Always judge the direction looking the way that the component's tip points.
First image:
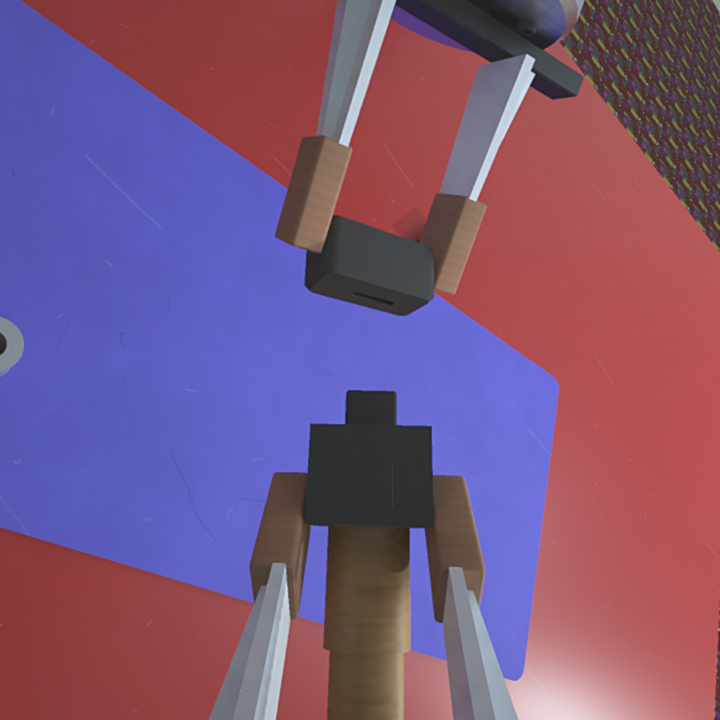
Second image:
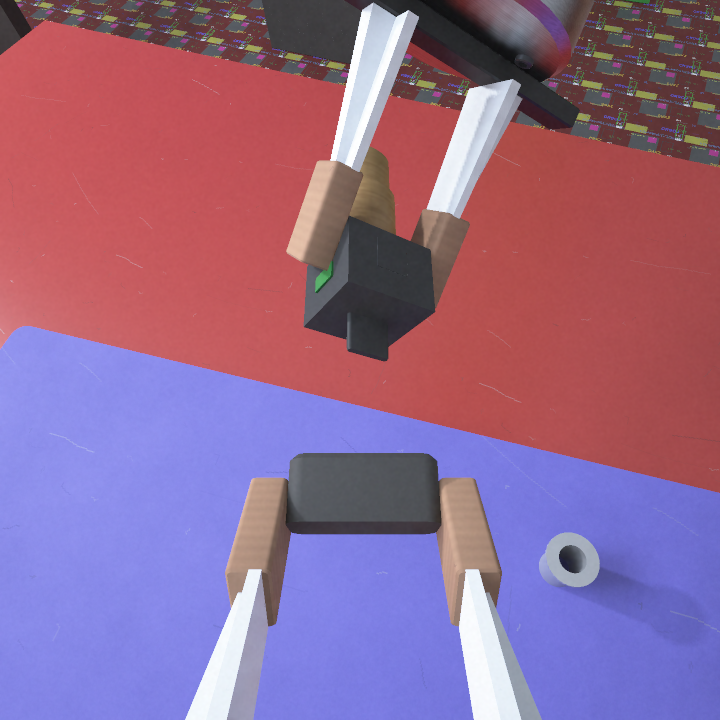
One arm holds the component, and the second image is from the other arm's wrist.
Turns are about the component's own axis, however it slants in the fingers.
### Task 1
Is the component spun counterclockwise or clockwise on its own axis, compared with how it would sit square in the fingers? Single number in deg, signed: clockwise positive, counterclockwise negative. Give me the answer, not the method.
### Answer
0
